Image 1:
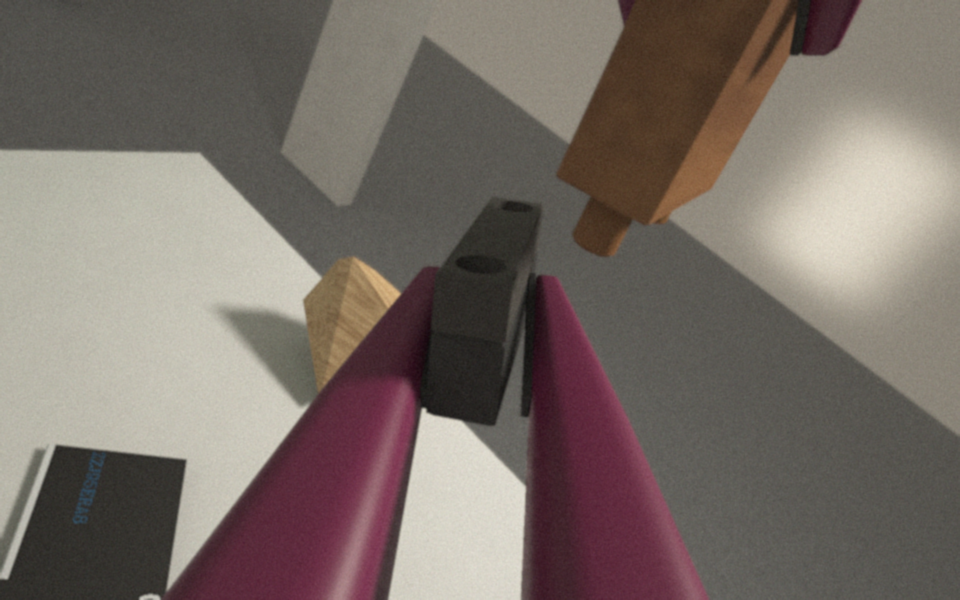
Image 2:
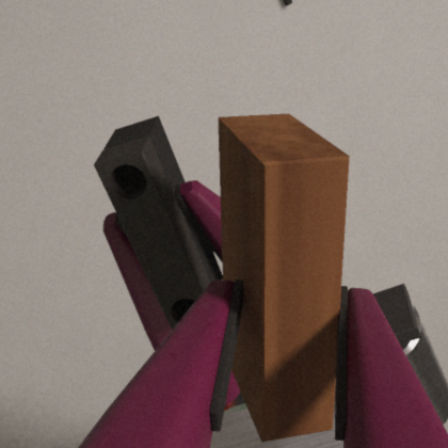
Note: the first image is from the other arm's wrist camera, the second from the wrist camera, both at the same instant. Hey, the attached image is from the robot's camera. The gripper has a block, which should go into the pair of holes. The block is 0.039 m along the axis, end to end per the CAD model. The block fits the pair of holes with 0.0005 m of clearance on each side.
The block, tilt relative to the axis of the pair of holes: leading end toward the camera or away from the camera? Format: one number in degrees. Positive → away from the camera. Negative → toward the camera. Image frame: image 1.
1
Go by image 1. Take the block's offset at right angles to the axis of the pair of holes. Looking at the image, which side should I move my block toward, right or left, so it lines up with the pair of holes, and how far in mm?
Left, 20 mm
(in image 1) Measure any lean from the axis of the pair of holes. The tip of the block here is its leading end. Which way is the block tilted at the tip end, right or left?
Left
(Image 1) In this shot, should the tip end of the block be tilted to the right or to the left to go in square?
It should be tilted to the right.
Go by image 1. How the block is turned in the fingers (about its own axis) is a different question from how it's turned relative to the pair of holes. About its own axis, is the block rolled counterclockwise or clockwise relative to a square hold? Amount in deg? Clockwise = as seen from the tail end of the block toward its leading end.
Counterclockwise, 1 degree
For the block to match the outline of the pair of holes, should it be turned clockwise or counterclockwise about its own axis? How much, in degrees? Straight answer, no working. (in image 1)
Counterclockwise, 18 degrees
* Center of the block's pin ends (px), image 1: [623, 230]
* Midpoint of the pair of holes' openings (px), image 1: [499, 231]
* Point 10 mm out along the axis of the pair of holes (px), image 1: [506, 171]
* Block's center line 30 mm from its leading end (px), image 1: [723, 44]
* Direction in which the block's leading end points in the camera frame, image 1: [-0.37, 0.82, 0.44]
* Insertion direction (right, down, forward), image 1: [-0.10, 0.90, 0.42]
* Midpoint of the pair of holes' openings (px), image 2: [159, 251]
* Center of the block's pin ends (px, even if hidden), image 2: [244, 228]
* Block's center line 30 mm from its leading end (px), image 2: [286, 290]
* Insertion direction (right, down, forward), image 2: [0.00, -0.55, 0.83]
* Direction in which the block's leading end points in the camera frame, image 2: [-0.27, -0.46, 0.84]
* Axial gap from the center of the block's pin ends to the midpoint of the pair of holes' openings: 3 mm
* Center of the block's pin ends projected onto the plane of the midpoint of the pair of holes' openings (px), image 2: [245, 222]
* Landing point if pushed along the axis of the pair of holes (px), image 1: [620, 247]
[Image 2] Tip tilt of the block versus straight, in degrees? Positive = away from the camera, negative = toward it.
+8°
